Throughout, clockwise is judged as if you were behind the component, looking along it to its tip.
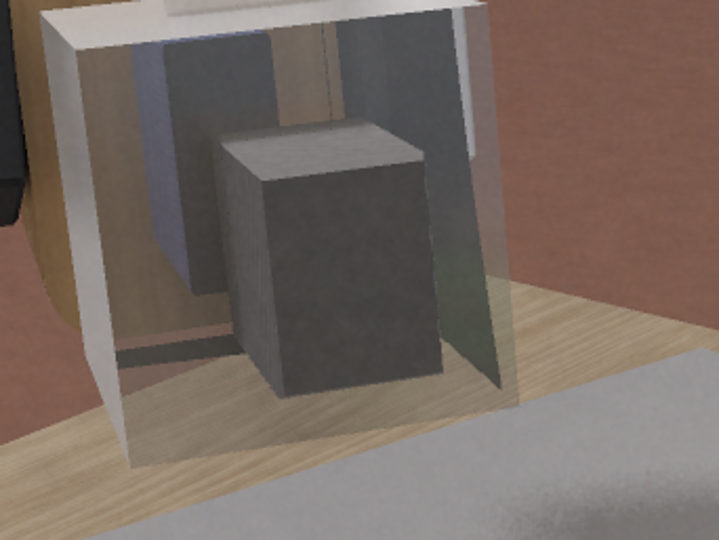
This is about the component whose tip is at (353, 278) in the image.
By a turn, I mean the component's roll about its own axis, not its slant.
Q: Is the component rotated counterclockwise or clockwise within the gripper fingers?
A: Clockwise
